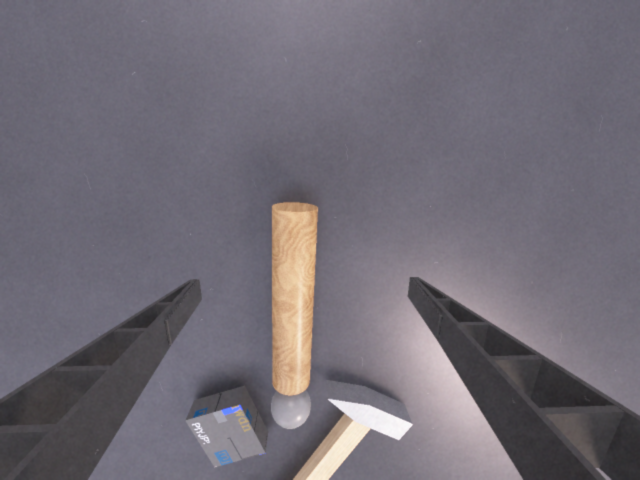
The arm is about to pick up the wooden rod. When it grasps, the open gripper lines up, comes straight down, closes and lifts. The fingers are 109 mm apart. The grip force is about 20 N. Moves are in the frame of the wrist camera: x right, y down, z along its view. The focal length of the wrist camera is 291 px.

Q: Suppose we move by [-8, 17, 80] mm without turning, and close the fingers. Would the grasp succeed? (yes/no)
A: no
